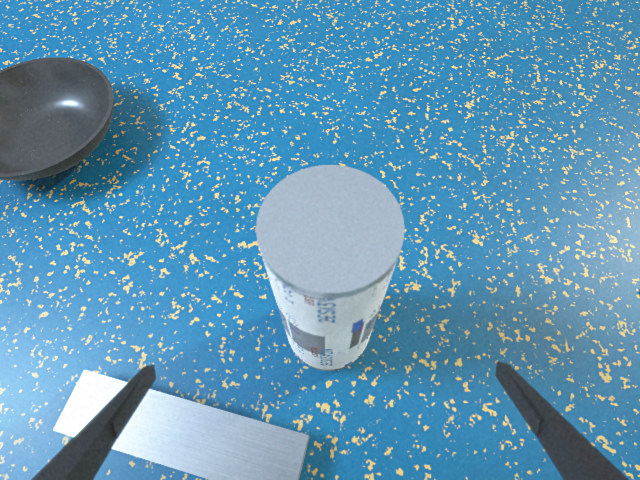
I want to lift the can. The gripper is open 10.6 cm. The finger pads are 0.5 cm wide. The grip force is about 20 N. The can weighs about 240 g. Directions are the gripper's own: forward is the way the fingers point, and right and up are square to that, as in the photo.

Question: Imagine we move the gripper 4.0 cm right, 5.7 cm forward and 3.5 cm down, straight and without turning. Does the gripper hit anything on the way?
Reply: No
